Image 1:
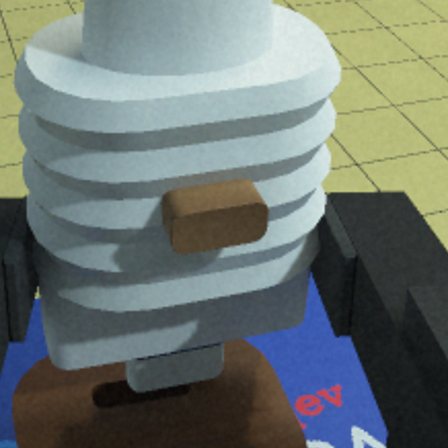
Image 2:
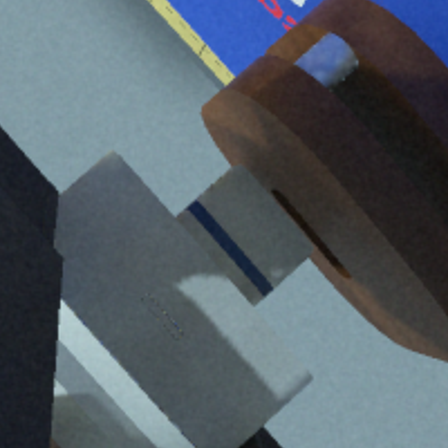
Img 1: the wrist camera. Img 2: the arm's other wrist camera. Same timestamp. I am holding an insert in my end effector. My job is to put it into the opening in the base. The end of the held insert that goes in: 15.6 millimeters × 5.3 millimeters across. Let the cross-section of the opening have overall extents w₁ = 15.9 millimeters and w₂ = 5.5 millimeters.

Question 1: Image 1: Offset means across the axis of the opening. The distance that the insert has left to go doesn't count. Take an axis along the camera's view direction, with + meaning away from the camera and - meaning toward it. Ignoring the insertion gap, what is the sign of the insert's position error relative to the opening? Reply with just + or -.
+

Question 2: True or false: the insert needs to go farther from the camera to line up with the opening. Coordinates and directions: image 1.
False

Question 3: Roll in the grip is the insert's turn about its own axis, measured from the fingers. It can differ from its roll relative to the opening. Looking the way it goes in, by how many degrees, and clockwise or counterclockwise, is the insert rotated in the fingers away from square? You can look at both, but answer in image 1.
It's rotated 13.9° counterclockwise away from square.

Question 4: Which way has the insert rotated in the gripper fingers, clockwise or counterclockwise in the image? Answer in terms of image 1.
Counterclockwise

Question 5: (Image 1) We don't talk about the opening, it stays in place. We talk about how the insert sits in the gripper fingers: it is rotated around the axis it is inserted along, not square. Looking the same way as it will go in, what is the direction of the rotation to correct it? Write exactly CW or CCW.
CW

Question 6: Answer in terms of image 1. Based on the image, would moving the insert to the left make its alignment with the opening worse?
No

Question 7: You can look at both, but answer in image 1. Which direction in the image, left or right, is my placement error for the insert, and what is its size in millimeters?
Right, 5.4 mm

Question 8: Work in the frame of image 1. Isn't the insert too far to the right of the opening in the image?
Yes
